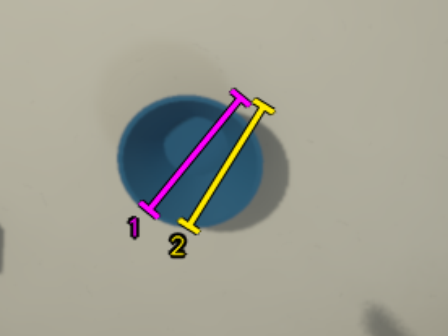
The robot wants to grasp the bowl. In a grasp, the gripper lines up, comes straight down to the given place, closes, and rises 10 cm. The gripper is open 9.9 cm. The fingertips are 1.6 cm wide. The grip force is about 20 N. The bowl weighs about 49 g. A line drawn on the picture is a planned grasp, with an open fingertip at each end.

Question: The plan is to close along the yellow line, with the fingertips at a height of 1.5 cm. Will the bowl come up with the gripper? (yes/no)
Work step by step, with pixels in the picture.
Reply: Open fingertips: [188, 225] and [263, 106]
Way in: clear.
The fingers overlap it by 1.8 cm from their tips.
Width at the pads: 8.2 cm
Once gripped, the pads press on it about 20° from head-on.
Weight: about 49 g
Center of mass: [193, 153], 2.3 cm horizontally from the middle of where it's gripped
The pads can hold that.
Answer: yes
